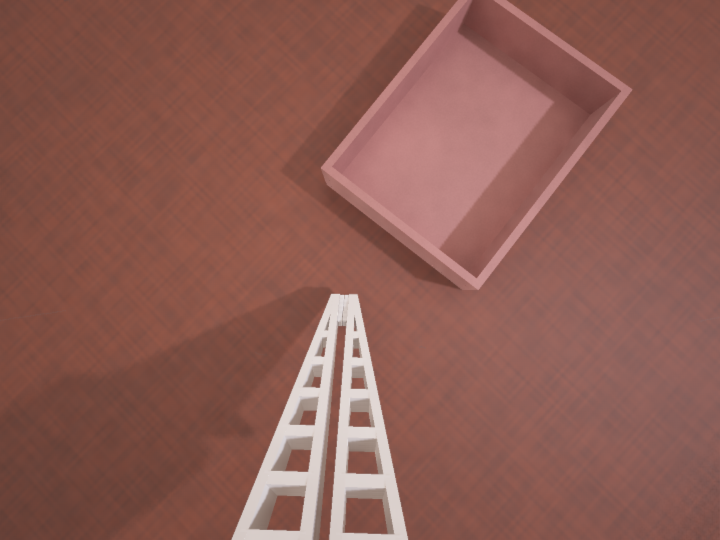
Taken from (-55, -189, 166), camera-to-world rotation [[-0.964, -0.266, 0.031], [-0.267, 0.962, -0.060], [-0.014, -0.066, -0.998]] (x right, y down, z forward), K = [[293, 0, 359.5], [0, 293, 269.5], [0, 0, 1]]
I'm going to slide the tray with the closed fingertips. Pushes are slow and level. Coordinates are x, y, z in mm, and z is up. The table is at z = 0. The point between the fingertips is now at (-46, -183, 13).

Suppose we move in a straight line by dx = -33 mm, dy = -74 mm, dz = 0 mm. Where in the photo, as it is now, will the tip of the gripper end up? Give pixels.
(442, 178)

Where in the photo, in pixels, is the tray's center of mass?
(465, 144)

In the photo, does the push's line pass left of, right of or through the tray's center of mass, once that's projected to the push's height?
Through it

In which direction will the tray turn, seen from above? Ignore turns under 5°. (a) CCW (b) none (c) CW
b
